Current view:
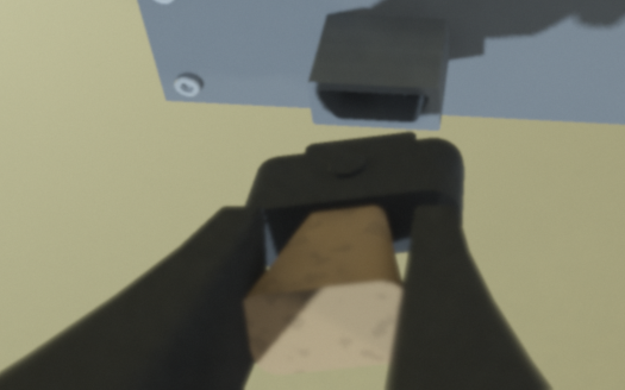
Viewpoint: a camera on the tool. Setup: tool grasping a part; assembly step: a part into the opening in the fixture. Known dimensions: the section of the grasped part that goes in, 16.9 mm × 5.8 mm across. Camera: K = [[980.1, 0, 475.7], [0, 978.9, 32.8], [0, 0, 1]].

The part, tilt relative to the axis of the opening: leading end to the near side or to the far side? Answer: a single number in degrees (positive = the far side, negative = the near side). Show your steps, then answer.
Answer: If it were straight, the part would be seen about 49° from end-on
It's seen about 35° from end-on
Its tail end leans 49 - 35 = 14° to the near side, so its leading end points to the far side
Final answer: 14
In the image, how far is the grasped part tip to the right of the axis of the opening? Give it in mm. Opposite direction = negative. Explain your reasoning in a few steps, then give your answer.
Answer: Leading end at [364, 152], opening at [374, 106]
Gap along the axis ≈ 9.8 mm
Pushed straight in, it lands at [373, 106]
Its miss has a component of 0.7 px left
Scale that way ≈ 6.34 px/mm
Offset = 0.7 / 6.34 = 0.1 mm
Final answer: -0.1
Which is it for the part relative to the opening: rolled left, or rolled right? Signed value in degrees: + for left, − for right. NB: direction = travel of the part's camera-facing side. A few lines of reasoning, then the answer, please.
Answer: Across its leading end, its midline runs from [313, 158] to [416, 146]
Matched to the opening, that would run from [312, 151] to [417, 153]
So it's rolled about 10° left
Final answer: 10
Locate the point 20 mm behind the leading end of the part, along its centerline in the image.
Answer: [347, 237]
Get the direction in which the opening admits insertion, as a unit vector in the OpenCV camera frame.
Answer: [0.07, -0.66, 0.75]
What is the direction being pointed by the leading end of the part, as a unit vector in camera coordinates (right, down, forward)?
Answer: [0.01, -0.46, 0.89]
